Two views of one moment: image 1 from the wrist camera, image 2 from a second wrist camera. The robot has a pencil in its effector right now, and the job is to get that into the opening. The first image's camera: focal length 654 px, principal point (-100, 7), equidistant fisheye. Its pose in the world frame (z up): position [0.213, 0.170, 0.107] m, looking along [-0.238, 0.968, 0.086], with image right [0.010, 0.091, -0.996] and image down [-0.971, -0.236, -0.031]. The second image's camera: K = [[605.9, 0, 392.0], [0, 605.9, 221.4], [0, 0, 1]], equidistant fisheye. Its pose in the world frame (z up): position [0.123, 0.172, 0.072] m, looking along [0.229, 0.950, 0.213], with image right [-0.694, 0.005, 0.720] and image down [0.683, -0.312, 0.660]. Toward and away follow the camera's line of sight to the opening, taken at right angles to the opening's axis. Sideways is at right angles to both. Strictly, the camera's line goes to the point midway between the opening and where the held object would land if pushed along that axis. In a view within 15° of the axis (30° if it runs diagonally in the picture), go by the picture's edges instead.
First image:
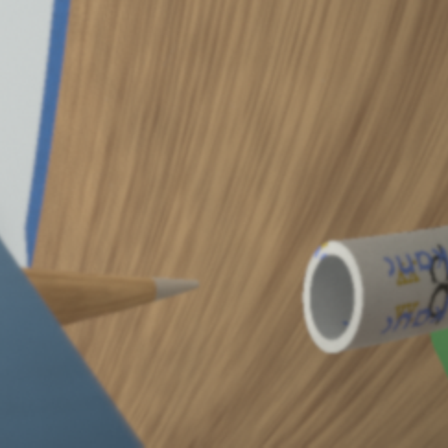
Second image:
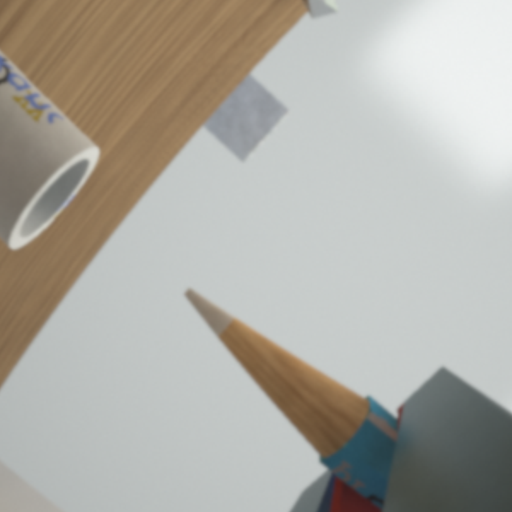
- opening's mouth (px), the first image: (330, 297)
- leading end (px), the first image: (197, 284)
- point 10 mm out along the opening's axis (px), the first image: (267, 305)
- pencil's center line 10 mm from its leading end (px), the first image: (125, 292)
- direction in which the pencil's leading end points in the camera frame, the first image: [1.00, 0.00, 0.00]
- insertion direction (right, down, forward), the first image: [1.00, 0.03, -0.09]
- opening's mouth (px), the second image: (54, 198)
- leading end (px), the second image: (186, 290)
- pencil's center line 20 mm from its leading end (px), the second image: (309, 399)
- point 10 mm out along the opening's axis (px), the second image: (118, 257)
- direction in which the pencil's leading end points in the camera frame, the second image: [-0.72, -0.68, -0.12]
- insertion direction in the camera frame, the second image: [-0.72, -0.66, -0.21]
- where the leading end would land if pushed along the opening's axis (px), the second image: (74, 188)
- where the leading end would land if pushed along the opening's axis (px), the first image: (316, 273)
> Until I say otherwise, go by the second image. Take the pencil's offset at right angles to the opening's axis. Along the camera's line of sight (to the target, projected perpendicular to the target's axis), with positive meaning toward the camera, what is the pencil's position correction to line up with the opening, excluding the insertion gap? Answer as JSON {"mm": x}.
{"mm": 4.6}
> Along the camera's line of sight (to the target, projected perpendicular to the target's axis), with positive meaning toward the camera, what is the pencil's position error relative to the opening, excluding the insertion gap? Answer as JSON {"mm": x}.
{"mm": -4.6}
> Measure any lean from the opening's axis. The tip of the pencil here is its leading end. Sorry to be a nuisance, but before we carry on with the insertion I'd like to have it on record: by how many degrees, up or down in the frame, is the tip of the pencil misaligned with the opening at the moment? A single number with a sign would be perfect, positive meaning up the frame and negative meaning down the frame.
+2°
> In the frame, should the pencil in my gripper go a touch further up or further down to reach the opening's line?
down
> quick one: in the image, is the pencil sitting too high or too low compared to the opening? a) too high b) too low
a
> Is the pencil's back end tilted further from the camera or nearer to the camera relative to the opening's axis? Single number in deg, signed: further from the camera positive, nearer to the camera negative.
-5
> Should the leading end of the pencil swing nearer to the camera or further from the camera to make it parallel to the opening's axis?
nearer
